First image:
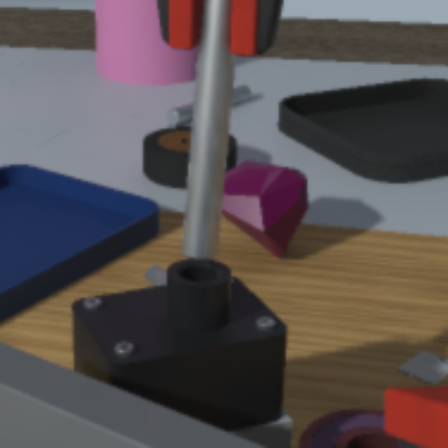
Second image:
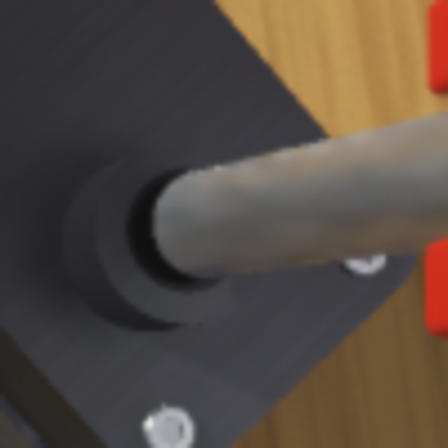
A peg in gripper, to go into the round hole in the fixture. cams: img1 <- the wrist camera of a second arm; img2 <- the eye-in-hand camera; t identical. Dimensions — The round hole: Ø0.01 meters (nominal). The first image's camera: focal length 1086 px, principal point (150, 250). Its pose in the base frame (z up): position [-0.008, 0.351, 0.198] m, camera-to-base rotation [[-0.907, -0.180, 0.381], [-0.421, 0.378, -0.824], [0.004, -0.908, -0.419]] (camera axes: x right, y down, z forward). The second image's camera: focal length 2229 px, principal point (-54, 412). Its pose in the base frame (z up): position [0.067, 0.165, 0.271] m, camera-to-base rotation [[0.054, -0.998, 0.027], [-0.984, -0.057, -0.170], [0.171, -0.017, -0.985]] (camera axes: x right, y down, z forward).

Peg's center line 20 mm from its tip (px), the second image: (293, 208)
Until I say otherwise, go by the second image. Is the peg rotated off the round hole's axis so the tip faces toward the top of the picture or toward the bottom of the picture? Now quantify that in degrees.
3.5° up
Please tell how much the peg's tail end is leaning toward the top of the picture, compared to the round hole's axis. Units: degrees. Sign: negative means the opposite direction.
-3.5
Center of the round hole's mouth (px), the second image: (186, 230)
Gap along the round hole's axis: 5.3 mm
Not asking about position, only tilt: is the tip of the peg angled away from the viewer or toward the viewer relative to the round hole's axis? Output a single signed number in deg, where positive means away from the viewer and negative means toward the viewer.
-4.8
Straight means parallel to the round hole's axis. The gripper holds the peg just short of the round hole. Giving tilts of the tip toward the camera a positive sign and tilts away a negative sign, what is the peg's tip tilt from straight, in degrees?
+4.8°
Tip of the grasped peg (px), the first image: (199, 254)
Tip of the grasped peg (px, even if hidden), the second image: (201, 224)
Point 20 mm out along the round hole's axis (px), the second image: (252, 207)
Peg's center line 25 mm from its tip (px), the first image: (207, 163)
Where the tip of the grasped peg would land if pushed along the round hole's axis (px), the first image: (198, 272)
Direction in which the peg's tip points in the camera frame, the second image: [-0.27, -0.01, 0.96]
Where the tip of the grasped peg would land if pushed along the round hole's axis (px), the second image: (185, 230)
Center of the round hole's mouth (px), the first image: (199, 272)
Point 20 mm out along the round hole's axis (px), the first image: (200, 202)
